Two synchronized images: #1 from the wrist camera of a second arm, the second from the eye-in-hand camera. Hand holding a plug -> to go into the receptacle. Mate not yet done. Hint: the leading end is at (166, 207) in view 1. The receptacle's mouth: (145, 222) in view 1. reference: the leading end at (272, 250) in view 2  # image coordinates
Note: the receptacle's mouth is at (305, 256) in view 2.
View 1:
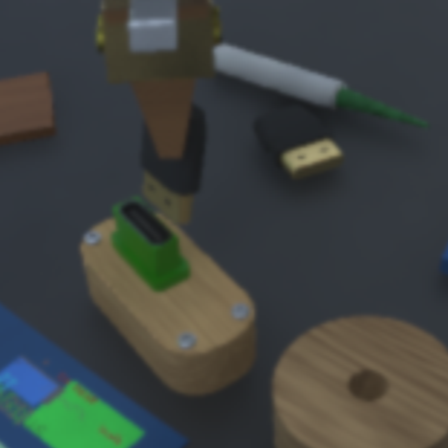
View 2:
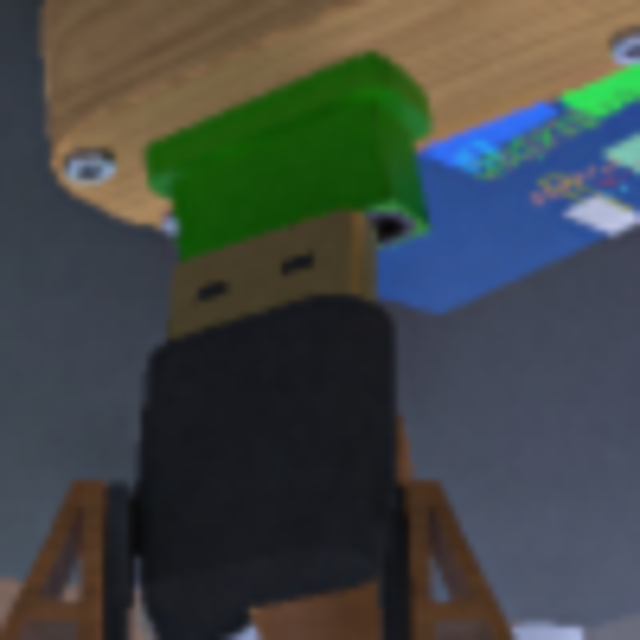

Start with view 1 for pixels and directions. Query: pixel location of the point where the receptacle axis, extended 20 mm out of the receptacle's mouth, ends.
(136, 161)
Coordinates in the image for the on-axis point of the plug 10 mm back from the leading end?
(169, 173)
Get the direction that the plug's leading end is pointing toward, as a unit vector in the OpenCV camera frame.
[-0.11, 0.89, 0.45]
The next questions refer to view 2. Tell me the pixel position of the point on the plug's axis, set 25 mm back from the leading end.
(260, 524)
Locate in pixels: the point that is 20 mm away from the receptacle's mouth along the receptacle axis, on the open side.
(340, 475)
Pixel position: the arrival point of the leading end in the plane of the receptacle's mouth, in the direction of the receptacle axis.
(269, 231)
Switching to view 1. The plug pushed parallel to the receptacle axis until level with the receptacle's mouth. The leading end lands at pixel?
(167, 212)
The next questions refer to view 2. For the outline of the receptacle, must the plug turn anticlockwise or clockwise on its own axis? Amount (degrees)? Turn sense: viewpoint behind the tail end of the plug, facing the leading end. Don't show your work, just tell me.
anticlockwise, 0.4°
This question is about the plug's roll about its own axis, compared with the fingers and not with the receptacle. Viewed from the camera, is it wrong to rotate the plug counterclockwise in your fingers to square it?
Yes
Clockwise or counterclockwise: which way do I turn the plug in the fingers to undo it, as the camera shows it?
clockwise
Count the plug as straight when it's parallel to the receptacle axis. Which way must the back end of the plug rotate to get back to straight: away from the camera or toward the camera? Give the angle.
Away from the camera, 11.6°
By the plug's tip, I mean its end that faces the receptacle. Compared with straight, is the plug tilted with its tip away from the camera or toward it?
It's tilted with its tip away from the camera.
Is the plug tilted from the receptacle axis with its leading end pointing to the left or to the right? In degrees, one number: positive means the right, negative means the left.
8.9
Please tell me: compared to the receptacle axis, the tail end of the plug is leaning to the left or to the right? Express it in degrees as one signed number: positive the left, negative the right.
8.9
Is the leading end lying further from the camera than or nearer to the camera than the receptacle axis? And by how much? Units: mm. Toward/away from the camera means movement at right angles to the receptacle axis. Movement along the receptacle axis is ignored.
nearer, 6 mm
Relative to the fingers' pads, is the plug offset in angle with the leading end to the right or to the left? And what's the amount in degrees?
right, 2.4°
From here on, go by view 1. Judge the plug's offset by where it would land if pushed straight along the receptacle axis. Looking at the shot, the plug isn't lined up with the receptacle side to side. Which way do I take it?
Left
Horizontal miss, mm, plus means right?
6 mm
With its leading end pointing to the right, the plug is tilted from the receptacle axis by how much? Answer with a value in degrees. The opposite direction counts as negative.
-11.4
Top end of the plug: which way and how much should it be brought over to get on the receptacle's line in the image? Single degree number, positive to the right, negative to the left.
-11.4°
